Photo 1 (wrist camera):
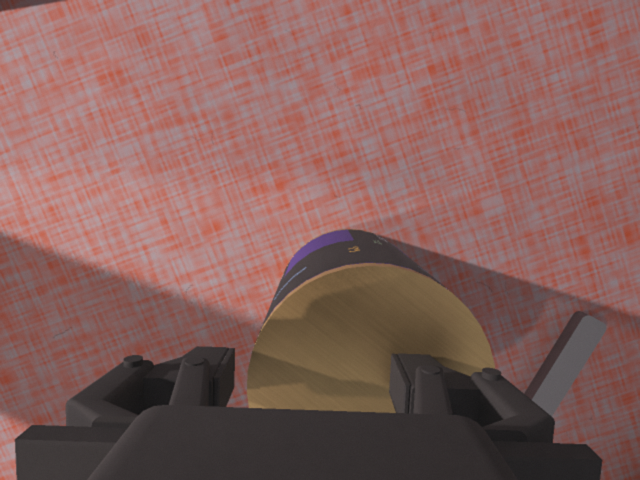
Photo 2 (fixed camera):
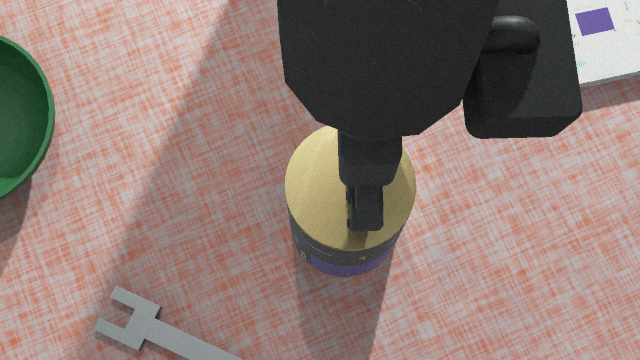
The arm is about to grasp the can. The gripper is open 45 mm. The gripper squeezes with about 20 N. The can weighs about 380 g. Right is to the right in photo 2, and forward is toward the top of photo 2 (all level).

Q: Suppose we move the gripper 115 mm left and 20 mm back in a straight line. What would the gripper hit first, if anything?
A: Nothing
